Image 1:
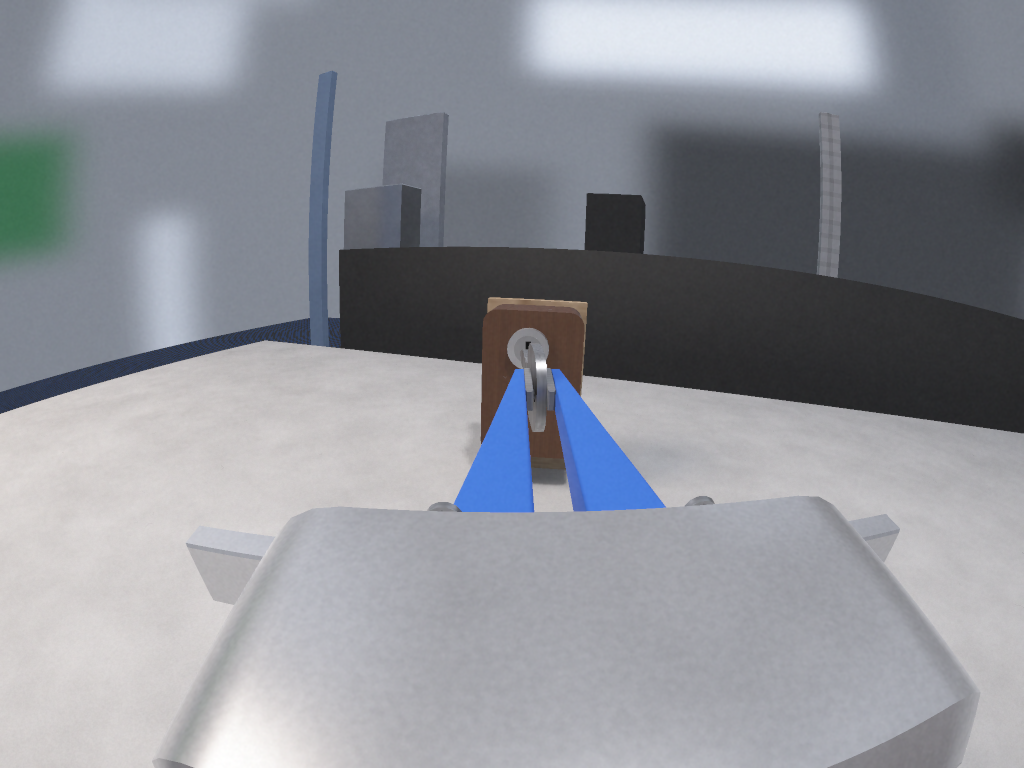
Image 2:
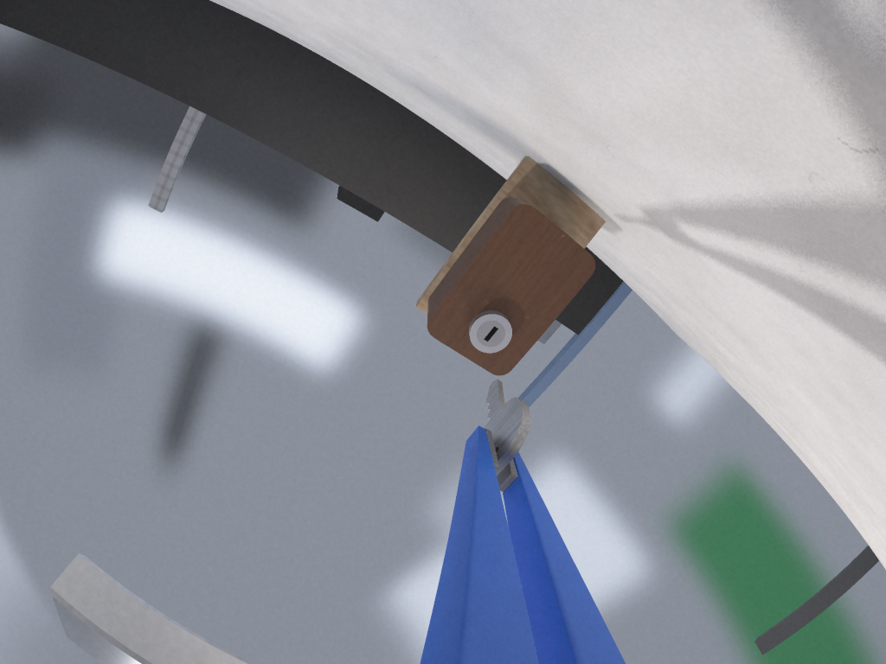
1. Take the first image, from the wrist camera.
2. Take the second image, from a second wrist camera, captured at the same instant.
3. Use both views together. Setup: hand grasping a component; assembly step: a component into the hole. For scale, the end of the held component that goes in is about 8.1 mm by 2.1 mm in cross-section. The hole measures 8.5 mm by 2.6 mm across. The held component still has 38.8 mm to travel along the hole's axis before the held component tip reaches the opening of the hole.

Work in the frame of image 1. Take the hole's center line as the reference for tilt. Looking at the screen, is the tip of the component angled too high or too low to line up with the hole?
Too high
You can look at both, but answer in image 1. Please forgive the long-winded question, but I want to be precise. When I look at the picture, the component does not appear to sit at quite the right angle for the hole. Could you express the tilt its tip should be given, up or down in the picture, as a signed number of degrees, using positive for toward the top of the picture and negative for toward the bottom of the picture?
-4°
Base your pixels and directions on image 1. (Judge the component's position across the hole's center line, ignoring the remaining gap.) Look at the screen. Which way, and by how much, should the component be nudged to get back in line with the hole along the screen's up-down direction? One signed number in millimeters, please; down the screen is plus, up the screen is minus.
+5.9 mm
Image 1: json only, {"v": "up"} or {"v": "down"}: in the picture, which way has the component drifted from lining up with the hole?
{"v": "up"}
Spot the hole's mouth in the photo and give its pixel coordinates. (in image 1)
x=527, y=349
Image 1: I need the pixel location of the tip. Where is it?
x=523, y=352
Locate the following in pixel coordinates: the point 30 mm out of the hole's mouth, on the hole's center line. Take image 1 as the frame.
x=523, y=362
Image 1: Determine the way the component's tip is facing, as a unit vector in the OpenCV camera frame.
[-0.07, -0.32, 0.94]
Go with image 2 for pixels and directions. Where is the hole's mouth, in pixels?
x=491, y=334
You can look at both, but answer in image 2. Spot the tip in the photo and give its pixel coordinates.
x=493, y=385
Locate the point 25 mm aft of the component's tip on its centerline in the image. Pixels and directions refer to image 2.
x=495, y=413
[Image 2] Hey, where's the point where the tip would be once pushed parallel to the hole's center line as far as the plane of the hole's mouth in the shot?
x=482, y=342
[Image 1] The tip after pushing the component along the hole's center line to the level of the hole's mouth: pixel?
x=529, y=338
